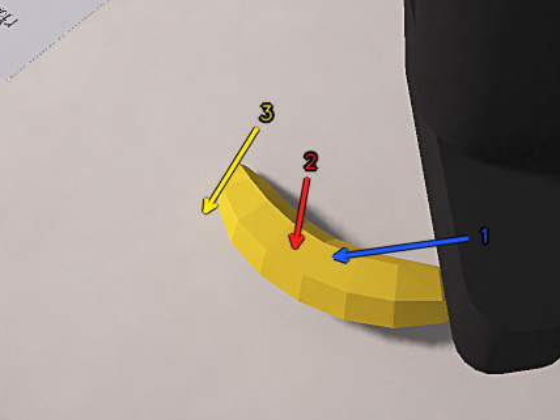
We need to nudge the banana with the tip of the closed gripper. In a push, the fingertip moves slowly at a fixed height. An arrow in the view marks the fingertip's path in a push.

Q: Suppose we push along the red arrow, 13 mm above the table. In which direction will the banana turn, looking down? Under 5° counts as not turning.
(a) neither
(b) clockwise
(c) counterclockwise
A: c
